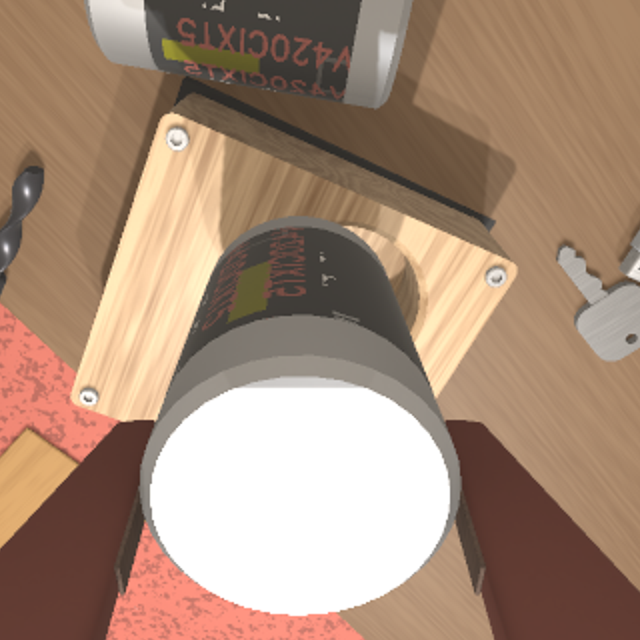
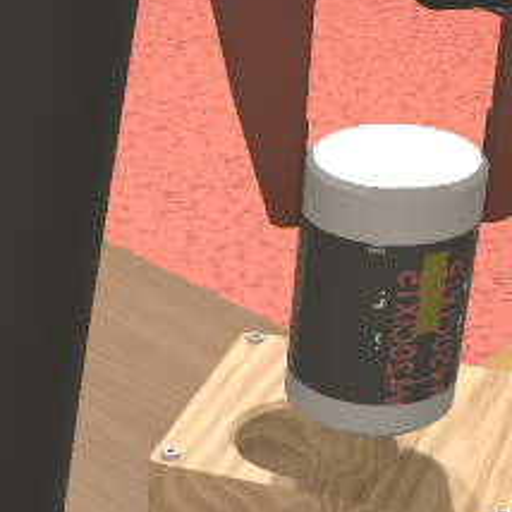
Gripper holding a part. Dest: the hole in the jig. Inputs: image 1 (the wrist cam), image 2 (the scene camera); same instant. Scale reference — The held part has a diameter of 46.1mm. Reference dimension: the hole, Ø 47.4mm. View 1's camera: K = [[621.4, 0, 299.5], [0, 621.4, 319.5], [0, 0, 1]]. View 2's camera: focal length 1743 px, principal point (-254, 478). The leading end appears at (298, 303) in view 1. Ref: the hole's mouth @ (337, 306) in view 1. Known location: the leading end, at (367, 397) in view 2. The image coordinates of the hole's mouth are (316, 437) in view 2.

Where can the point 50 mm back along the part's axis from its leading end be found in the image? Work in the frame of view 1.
(299, 411)
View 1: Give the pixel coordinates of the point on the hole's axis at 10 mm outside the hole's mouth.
(340, 323)
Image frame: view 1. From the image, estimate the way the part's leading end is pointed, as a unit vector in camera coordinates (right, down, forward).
[0.00, -0.41, 0.91]
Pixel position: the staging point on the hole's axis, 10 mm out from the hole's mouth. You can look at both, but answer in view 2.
(318, 408)
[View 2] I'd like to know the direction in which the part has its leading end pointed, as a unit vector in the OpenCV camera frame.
[0.09, 0.83, 0.55]
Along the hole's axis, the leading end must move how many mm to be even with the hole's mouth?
19 mm
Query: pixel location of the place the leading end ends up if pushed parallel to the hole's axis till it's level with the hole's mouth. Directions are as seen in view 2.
(361, 454)
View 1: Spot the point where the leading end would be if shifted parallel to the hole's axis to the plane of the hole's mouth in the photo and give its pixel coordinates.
(298, 274)
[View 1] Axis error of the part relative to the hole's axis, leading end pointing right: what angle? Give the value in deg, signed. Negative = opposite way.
0
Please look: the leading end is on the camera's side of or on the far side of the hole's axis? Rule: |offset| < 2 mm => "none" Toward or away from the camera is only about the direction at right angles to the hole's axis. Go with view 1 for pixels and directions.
camera's side
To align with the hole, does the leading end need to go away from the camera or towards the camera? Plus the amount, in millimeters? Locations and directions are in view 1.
away, 11 mm
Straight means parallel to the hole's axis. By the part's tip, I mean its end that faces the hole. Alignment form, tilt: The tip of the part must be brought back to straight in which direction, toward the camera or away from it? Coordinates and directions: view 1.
The tip must be brought back 4° toward the camera.
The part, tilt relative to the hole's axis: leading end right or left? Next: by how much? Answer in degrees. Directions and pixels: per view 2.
left, 1°
